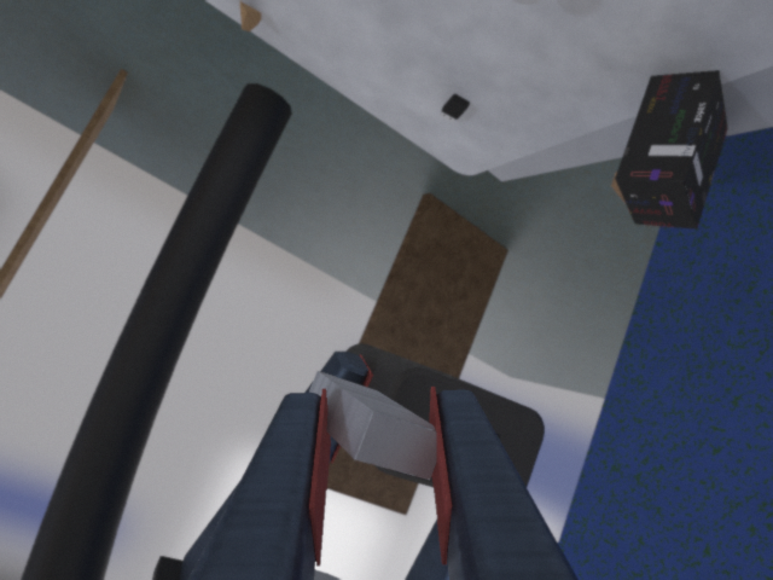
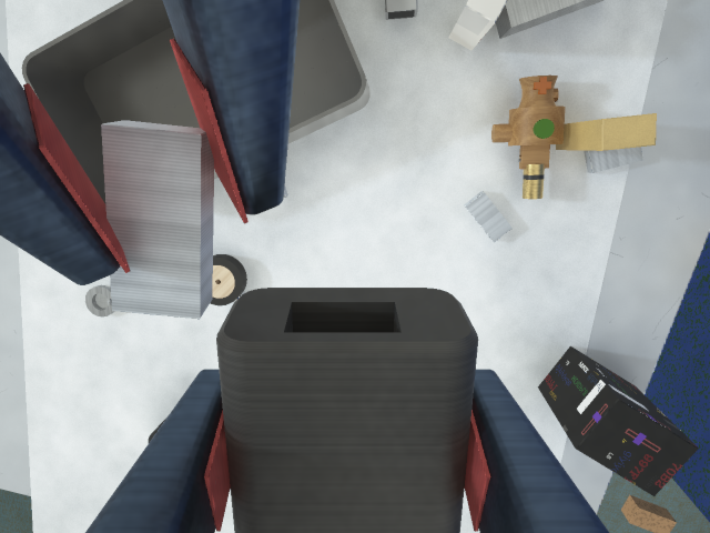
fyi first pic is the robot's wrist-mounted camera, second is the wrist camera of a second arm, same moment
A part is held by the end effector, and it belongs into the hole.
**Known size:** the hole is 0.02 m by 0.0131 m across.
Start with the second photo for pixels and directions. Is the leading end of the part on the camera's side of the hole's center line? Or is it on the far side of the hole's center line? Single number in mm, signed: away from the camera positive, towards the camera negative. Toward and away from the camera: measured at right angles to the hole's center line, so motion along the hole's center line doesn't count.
9.2
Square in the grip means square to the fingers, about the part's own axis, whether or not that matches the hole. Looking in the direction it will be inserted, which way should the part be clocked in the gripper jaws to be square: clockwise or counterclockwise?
Counterclockwise
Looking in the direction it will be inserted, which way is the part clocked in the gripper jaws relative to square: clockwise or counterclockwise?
Clockwise
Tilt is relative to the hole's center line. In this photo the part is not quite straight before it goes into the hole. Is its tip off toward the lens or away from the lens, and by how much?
Away from the lens, 1.6°
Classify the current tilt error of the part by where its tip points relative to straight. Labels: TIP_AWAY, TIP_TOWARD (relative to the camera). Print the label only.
TIP_AWAY
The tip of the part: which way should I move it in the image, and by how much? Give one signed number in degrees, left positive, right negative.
-5.7°
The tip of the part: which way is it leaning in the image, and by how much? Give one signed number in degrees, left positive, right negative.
5.7°
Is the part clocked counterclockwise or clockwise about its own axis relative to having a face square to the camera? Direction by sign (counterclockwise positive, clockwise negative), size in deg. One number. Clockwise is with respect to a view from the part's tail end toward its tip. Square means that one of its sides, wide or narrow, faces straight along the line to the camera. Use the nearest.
-19.3
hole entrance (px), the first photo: (458, 448)
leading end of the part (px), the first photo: (340, 398)
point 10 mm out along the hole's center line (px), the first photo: (478, 461)
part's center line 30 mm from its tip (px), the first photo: (396, 442)
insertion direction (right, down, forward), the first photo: [-0.31, -0.03, 0.95]
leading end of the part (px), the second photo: (164, 305)
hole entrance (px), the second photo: (342, 316)
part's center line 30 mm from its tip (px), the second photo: (161, 141)
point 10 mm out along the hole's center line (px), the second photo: (342, 264)
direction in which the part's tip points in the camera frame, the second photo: [-0.10, 0.94, 0.33]
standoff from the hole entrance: 1.0 mm
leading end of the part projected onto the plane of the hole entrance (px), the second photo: (165, 310)
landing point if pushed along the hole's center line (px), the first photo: (339, 397)
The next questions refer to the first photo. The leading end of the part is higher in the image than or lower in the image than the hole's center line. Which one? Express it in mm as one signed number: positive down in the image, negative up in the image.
-14.7
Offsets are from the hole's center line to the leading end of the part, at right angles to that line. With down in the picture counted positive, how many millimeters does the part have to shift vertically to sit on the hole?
14.7 mm
